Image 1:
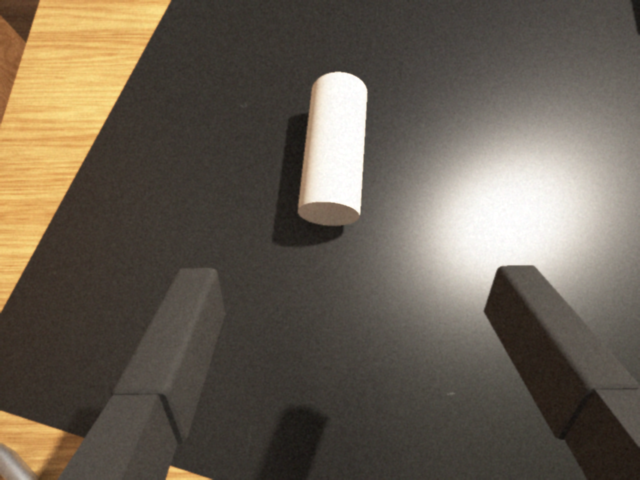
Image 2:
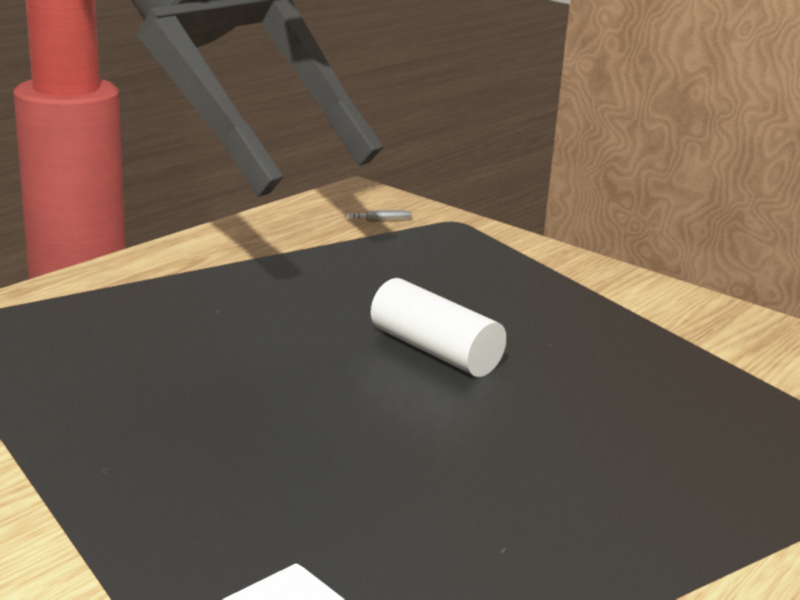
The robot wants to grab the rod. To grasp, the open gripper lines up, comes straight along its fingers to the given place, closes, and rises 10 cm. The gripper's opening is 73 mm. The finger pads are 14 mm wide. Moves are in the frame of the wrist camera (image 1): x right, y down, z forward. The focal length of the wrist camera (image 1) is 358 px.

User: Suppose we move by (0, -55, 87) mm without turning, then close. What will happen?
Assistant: It's held firmly, and lifts cleanly.
